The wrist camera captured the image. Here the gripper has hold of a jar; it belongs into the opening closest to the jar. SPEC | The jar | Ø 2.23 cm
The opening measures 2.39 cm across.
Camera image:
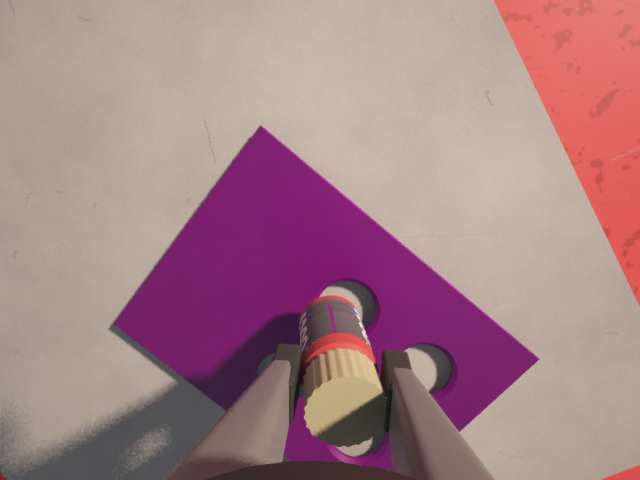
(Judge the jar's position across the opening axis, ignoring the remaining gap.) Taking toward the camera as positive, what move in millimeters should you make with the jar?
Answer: -0.7 mm
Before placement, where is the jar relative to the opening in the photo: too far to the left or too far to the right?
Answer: It's too far to the left.
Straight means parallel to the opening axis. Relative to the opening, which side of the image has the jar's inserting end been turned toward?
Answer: Left
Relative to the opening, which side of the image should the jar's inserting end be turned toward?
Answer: Right
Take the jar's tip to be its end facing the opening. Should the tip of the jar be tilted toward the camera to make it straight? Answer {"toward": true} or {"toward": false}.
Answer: {"toward": false}
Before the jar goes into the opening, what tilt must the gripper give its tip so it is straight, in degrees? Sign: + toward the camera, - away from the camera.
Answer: -4.2°
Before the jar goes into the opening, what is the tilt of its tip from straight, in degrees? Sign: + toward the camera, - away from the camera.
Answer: +4.2°
